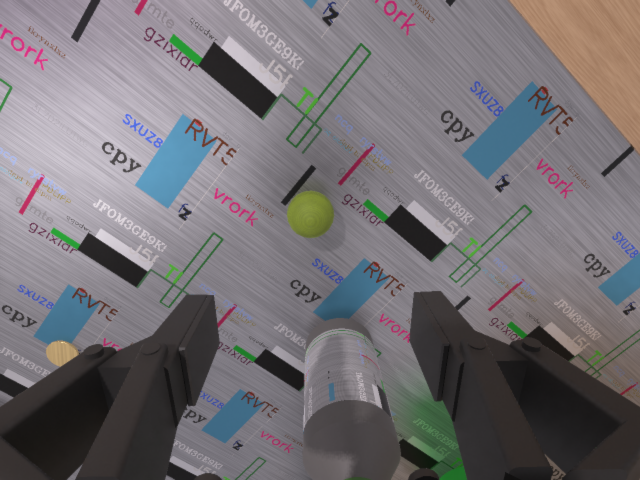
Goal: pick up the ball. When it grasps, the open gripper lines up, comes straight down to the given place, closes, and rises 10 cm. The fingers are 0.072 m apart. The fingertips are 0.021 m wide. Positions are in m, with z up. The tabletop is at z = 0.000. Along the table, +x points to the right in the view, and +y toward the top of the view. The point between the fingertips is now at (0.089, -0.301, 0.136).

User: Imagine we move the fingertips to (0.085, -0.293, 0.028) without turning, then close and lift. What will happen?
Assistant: It slips out of the fingers as they lift.

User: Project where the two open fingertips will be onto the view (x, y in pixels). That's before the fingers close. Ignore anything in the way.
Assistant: (251, 215) and (362, 214)
